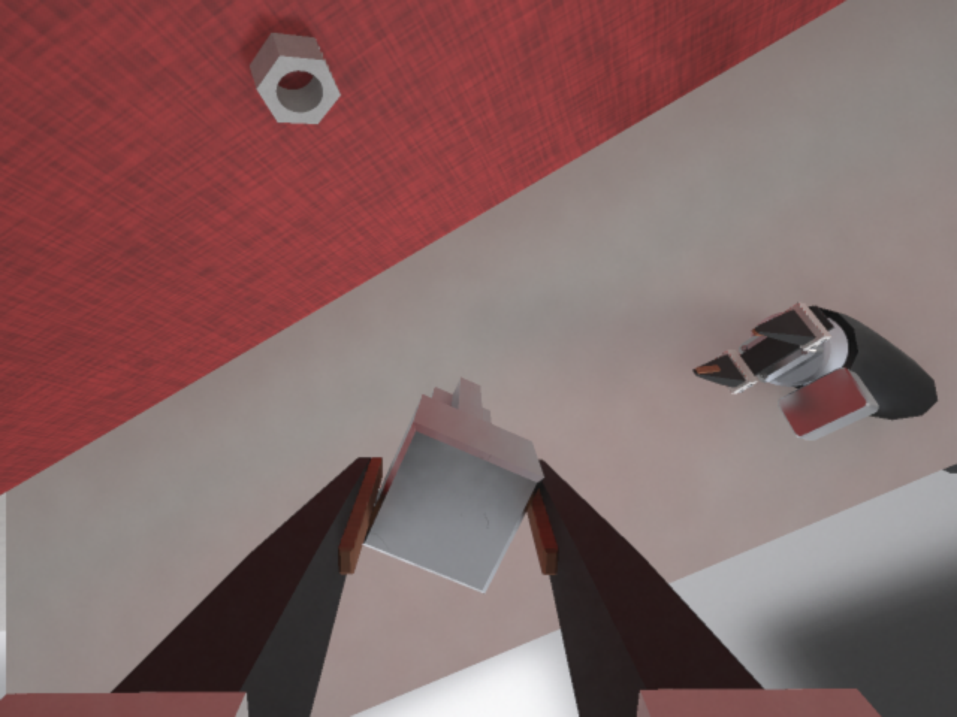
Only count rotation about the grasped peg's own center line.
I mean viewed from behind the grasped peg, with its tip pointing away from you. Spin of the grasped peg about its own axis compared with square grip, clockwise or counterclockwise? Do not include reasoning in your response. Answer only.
Clockwise
